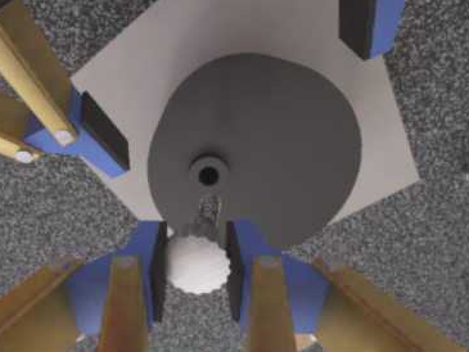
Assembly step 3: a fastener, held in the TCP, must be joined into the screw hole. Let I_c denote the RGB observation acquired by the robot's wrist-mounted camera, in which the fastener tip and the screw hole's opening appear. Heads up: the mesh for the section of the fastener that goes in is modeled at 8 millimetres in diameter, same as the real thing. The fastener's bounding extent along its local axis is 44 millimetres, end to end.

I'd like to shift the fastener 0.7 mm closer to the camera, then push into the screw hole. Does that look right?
Not yet. That move goes the wrong way. Tilt the fastener's back end 8° right and 7° farther from the camera, pivoting on its tip. Shift the fastener 0.7 mm farther from the camera. Then guide it straight in.
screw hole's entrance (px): (208, 176)
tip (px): (211, 201)
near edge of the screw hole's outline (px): (208, 167)
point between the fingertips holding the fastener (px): (196, 242)
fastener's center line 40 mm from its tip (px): (196, 257)
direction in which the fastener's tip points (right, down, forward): [0.15, -0.44, 0.89]
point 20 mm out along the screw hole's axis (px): (210, 196)
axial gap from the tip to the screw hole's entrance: 25.9 mm
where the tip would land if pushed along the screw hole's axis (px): (208, 175)
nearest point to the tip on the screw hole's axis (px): (211, 203)
